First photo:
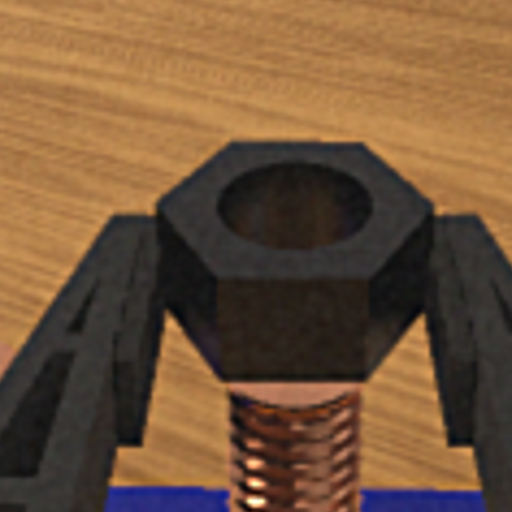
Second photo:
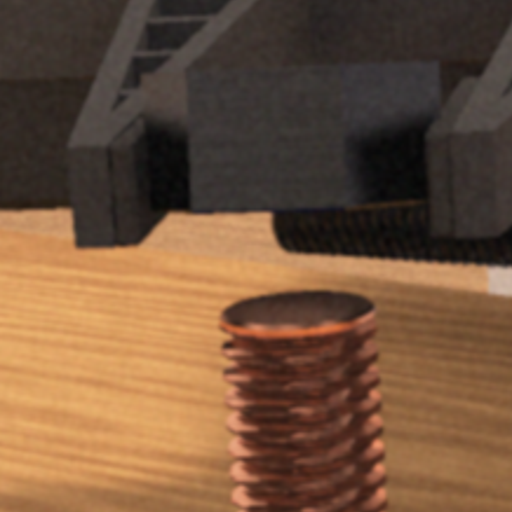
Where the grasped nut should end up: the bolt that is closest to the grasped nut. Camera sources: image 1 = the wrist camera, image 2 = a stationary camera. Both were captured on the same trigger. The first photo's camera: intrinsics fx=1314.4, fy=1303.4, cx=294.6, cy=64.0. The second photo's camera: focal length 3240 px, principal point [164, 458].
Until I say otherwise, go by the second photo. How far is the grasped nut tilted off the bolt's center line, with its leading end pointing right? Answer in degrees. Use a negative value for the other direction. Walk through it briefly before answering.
Leading end at [293, 206]
10 mm back along its center line: [289, 104]
If it were straight, that would be at [287, 106]
The difference has a component of 2.9 px right
At about 10.28 px/mm, that's 2.9 / 10.28 = 0.3 mm
Its tail end leans asin(0.3 / 10) = 2° that way, so its leading end points left
Final answer: -2
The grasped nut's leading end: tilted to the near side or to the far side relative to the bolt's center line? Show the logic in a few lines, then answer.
If it were straight, the grasped nut would be seen about 78° from end-on
It's seen about 88° from end-on
Its tail end leans 88 - 78 = 10° to the far side, so its leading end points to the near side
Final answer: Near side
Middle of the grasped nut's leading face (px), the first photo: [294, 305]
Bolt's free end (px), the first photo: [294, 370]
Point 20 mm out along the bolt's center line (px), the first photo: [294, 211]
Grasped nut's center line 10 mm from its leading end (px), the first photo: [294, 231]
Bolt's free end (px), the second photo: [296, 307]
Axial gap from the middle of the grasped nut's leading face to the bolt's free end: 9.6 mm
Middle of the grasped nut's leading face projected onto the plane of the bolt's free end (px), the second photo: [300, 301]
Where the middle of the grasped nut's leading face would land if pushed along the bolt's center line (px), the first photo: [294, 381]
